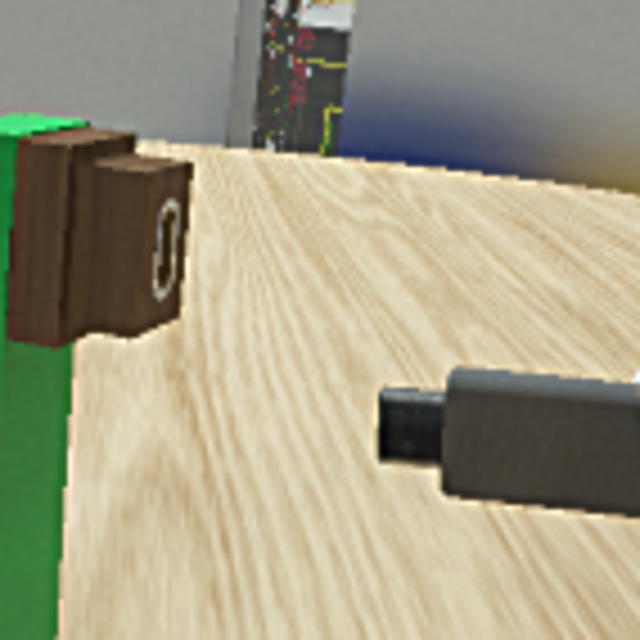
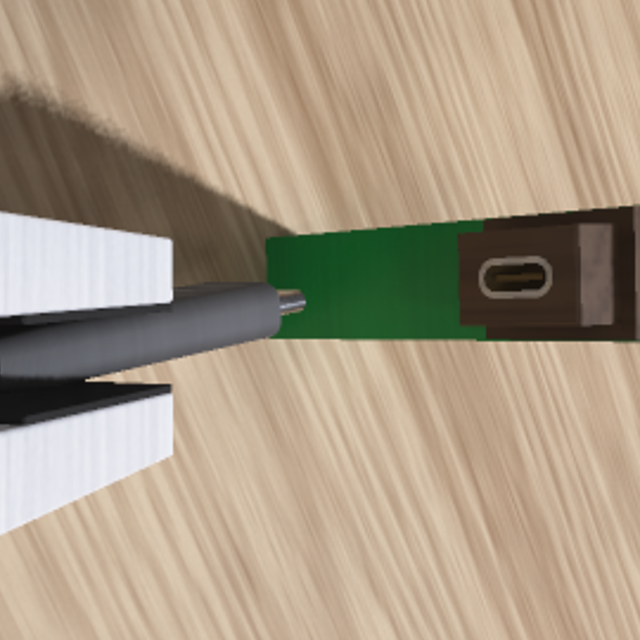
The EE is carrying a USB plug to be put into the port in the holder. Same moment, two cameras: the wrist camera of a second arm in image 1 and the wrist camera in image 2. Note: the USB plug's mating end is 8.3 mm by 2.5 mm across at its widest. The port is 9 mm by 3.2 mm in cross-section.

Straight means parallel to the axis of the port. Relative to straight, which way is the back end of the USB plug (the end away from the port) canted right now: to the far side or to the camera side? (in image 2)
Camera side

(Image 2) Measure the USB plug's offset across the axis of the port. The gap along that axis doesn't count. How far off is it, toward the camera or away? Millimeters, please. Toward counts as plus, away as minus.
-14.5 mm

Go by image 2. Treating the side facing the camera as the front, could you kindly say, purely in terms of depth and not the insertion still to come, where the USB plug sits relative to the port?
Behind it

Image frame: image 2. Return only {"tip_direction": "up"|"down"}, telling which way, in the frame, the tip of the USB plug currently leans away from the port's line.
{"tip_direction": "up"}

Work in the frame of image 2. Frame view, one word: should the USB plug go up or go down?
up

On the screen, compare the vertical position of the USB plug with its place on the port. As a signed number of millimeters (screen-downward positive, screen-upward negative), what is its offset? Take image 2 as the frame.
+1.8 mm
